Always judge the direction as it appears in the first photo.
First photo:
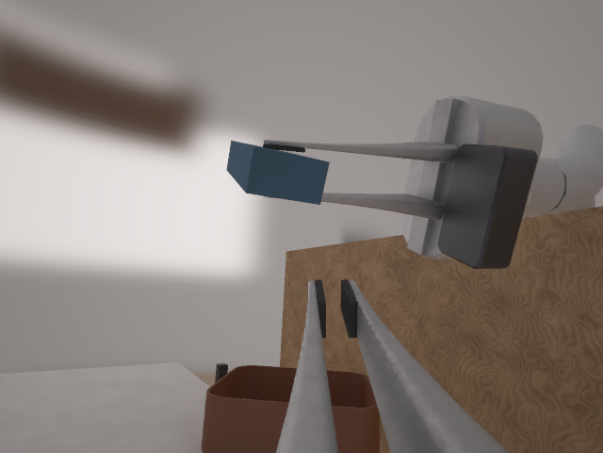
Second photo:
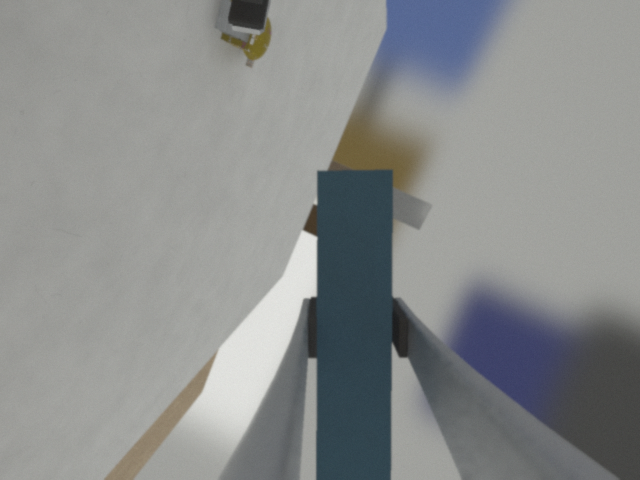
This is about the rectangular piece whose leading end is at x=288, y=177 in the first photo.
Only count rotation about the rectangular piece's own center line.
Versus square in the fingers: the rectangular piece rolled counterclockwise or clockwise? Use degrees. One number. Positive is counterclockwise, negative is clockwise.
-6
